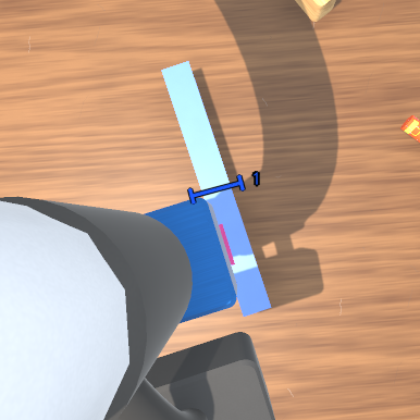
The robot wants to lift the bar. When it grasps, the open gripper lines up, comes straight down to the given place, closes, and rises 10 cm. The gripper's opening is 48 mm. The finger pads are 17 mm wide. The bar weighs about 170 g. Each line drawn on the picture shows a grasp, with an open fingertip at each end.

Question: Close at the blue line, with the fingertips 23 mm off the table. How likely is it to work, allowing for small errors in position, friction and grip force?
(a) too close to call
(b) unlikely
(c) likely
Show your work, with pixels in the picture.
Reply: Open fingertips: (191, 196) and (241, 182)
Way in: clear.
The fingers overlap it by 6 mm from their tips.
Width at the pads: 27 mm
Once gripped, the pads press on it head-on.
Weight: about 170 g
Center of mass: (216, 189), 2 mm horizontally from the middle of where it's gripped
The pads can hold that.
Answer: c
